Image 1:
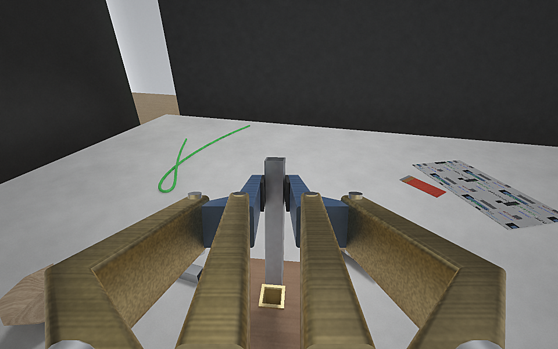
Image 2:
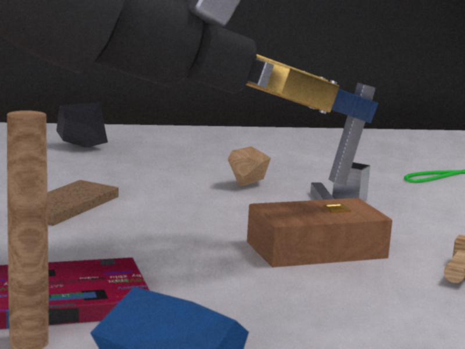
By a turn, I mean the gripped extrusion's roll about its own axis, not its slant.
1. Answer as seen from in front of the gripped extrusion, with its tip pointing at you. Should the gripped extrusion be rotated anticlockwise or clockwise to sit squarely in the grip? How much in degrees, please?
Clockwise, 5 degrees
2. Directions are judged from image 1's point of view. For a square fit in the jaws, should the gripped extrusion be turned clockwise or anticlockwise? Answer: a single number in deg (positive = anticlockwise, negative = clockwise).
+5
